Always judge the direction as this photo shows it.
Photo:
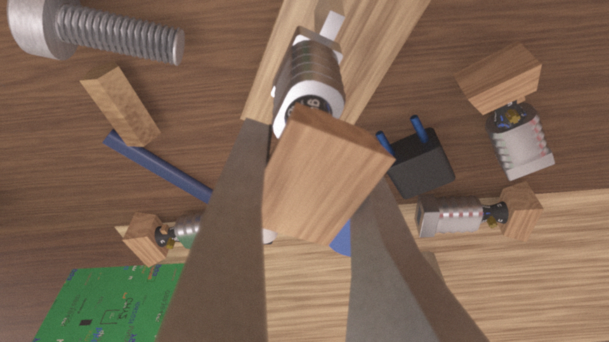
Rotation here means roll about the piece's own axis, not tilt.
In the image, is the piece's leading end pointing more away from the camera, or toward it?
Away
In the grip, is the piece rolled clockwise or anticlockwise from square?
Clockwise
